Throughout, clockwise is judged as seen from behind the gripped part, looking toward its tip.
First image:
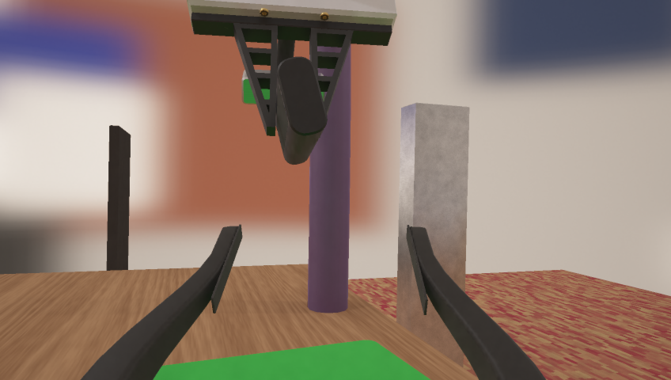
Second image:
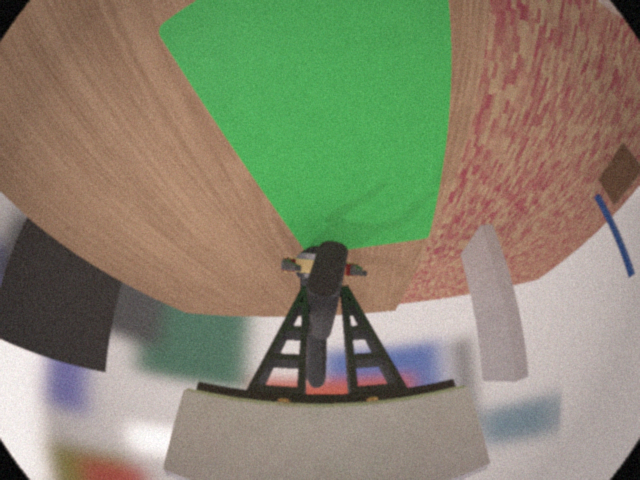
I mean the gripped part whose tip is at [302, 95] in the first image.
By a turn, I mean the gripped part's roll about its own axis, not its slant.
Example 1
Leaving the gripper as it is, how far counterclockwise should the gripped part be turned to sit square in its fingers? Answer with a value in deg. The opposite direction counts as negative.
15.2
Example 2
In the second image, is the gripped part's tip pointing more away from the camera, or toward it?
Away
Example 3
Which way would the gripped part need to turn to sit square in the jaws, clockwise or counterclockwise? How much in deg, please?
Counterclockwise, 15.2°
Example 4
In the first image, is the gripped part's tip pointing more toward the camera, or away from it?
Toward
